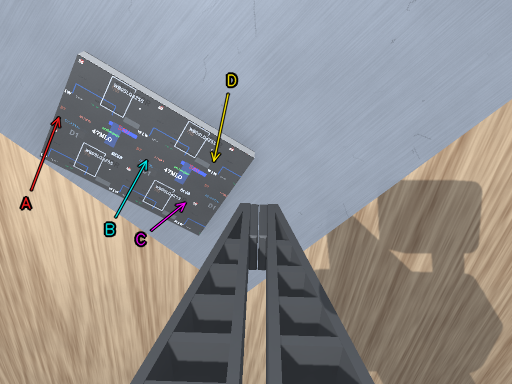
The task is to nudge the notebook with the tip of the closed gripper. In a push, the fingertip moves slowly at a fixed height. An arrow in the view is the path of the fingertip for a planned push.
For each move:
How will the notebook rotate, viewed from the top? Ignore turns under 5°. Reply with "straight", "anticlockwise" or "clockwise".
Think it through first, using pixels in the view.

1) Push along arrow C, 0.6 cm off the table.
Center of mass: [148, 154]
Path: [151, 230] to [184, 203]
Looking along the push, its line passes 4.6 cm right of the center of mass.
Pushing on the right turns it counterclockwise.
Answer: anticlockwise
